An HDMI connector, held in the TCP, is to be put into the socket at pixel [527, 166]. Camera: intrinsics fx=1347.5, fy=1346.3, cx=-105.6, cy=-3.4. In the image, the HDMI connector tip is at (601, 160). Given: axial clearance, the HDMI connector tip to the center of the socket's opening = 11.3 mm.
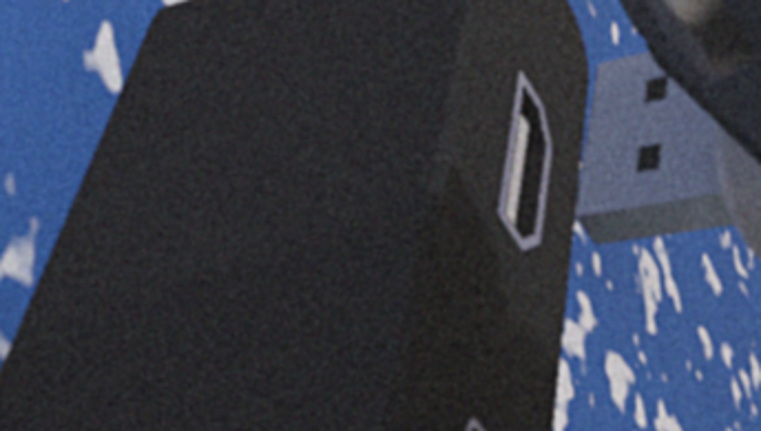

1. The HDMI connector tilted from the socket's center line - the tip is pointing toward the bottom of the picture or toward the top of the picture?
down
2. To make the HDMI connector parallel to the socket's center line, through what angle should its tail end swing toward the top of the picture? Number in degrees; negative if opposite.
-2
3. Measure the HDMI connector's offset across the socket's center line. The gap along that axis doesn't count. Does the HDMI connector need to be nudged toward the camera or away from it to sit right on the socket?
Away from it
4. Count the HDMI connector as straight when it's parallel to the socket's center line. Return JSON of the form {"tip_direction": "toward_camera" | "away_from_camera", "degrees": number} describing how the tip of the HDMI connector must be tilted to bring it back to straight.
{"tip_direction": "toward_camera", "degrees": 4}
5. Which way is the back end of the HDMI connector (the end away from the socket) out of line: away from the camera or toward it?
Toward it
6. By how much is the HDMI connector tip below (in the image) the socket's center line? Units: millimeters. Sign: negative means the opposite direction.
+0.4
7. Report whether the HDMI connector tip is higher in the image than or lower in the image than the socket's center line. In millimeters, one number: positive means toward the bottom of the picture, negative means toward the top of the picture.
+0.4
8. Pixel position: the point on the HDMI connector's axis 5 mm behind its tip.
(681, 144)
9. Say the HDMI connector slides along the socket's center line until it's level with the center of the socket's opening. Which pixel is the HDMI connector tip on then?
(434, 186)
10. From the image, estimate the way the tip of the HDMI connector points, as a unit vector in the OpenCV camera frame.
[-0.64, 0.28, 0.72]
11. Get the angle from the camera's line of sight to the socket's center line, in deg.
70
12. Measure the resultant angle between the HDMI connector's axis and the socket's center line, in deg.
4
